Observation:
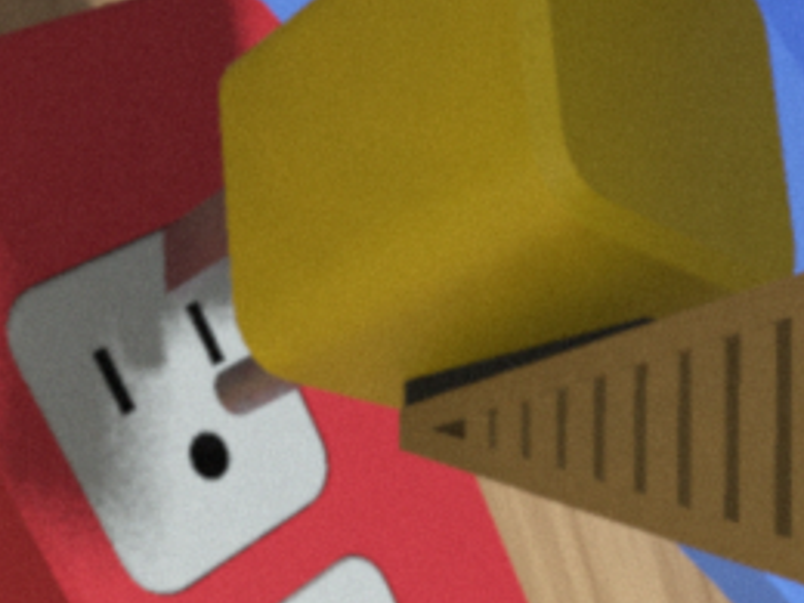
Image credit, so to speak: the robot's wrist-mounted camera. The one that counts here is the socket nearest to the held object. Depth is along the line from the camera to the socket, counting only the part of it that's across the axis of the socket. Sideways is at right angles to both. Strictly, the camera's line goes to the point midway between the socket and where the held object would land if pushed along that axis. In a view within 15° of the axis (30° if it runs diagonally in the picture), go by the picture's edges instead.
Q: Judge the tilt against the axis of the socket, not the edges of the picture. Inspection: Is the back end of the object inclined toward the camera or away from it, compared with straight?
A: The back end is inclined 4° away from the camera.

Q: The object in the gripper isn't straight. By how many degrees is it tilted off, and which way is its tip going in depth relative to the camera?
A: 4°, tip toward the camera

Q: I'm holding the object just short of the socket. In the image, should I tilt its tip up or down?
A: Up

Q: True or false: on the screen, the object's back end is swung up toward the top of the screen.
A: True

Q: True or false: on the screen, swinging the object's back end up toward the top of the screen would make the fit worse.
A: True

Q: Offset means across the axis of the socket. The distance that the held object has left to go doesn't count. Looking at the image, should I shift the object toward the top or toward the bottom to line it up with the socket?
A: Shift it toward the bottom of the image.

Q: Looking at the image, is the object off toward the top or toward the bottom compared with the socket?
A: It's off toward the top of the image.

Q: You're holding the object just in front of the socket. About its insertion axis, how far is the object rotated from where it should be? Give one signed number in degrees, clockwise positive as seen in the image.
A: +34°

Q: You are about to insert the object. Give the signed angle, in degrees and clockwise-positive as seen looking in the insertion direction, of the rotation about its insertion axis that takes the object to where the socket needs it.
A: -34°

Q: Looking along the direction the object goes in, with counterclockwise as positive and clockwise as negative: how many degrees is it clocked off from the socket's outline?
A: -34°
